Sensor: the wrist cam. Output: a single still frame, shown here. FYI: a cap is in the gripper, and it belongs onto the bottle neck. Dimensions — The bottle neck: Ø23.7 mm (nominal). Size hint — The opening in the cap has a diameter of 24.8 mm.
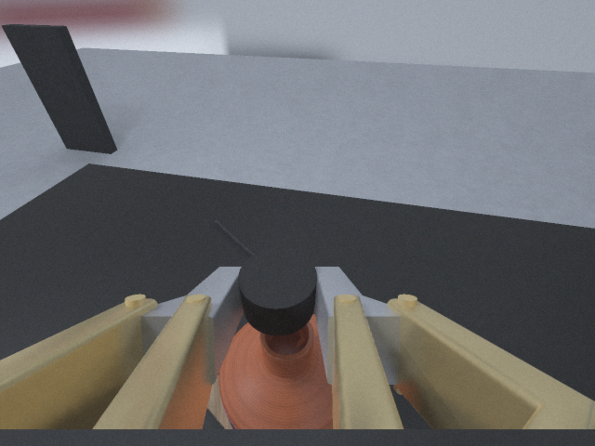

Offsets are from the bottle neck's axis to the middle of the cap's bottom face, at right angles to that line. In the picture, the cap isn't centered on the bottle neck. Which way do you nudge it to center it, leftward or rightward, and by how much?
Rightward, 2.7 mm
